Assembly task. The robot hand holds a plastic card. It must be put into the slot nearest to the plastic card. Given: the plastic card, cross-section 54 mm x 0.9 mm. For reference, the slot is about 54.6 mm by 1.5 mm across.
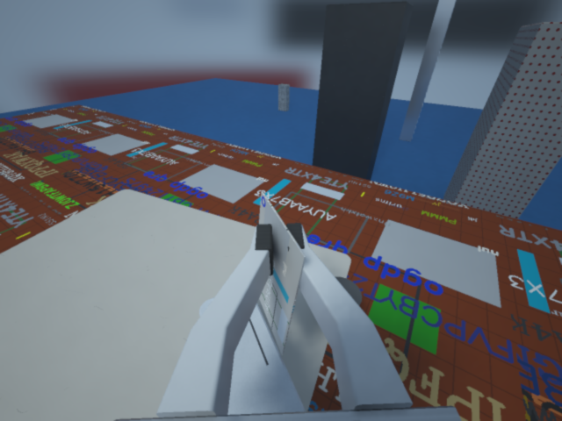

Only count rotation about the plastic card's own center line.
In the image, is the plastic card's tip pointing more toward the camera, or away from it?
Away
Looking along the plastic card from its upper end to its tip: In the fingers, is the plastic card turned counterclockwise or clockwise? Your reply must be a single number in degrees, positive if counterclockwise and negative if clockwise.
+22
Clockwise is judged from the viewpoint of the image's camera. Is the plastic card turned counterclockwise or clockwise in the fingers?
Counterclockwise
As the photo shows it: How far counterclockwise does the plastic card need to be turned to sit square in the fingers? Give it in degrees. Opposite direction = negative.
-22
